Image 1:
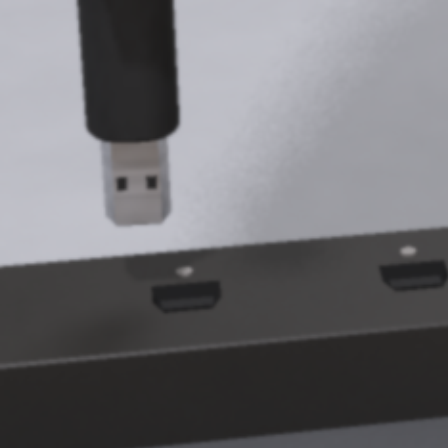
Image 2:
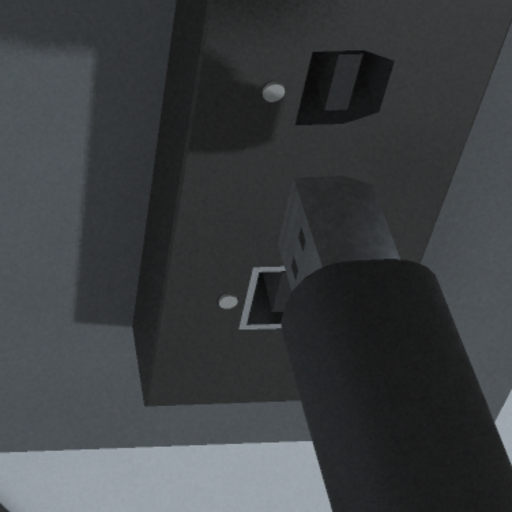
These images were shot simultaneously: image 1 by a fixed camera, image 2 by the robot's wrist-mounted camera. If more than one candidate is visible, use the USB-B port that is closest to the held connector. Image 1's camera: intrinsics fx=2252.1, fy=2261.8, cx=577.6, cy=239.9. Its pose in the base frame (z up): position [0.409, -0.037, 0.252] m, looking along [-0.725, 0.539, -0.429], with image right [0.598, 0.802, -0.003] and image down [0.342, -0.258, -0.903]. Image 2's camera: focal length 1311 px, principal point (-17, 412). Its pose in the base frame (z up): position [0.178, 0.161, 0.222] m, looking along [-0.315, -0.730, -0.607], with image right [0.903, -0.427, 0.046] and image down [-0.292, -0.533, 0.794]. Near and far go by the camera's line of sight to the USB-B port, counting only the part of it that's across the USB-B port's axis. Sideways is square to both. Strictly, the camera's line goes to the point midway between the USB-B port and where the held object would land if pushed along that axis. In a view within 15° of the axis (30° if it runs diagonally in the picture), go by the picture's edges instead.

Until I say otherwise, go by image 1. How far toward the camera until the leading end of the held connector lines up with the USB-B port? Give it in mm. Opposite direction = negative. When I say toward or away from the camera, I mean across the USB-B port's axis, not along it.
+3
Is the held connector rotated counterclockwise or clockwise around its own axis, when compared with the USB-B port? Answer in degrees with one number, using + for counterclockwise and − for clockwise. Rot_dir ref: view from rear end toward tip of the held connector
0
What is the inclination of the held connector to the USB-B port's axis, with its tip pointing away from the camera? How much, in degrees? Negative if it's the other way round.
+1
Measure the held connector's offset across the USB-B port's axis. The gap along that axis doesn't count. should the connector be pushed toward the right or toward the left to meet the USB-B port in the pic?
toward the right
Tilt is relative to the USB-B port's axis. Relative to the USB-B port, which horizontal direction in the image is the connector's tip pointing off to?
Left
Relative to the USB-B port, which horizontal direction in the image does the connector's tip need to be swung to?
Right
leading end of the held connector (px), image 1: (138, 213)
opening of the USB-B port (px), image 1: (186, 296)
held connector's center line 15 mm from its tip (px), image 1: (131, 100)
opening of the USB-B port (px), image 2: (345, 88)
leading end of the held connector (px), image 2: (324, 208)
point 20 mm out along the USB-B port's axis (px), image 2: (396, 242)
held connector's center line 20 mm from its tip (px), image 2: (381, 375)
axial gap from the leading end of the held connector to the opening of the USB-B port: 11 mm
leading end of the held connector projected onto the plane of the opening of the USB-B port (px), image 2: (302, 131)
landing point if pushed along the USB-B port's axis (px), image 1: (145, 289)
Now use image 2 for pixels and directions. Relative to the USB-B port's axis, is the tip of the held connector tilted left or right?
left
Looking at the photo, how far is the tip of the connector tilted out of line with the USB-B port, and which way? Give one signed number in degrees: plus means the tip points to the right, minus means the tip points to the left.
-2°
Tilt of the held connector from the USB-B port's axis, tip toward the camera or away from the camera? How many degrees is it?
away, 1 deg
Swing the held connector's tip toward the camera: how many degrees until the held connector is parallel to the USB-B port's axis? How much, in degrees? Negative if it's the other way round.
+1
